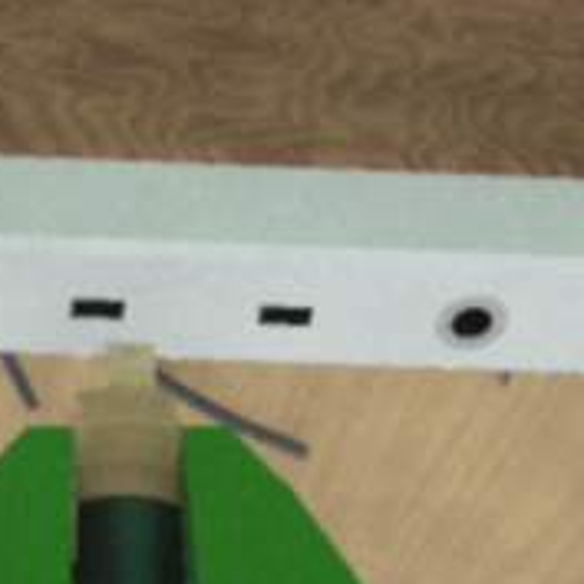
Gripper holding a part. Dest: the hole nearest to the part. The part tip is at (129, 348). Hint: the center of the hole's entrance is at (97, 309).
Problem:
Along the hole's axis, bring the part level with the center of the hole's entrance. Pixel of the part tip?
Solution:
(127, 309)

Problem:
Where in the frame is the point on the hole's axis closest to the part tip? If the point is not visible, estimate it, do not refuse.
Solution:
(97, 348)

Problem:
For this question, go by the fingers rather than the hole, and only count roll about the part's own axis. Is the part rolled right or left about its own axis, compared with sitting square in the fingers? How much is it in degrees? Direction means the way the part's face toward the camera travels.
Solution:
3° right

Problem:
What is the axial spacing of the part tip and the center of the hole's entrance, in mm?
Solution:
7.7

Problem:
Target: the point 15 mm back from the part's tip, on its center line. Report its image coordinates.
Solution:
(128, 451)

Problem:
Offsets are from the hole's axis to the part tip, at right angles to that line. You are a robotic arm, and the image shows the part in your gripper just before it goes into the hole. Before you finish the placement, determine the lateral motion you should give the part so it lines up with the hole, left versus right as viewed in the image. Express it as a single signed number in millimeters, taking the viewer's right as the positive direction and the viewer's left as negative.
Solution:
-4.1 mm

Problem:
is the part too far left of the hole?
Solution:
no

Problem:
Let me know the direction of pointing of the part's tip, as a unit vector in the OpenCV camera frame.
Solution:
[0.02, -0.68, 0.74]

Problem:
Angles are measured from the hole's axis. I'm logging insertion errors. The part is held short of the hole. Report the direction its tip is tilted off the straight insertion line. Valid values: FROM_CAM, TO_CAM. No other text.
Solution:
TO_CAM

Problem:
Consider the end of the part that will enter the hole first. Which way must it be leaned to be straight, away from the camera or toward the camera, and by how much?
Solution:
Away from the camera, 10°

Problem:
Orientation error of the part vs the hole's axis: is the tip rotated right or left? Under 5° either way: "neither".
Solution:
neither

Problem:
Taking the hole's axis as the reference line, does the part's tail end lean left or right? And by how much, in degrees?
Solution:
1° left

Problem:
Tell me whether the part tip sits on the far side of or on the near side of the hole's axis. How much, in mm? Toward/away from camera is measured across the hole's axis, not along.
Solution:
0.1 mm to the far side
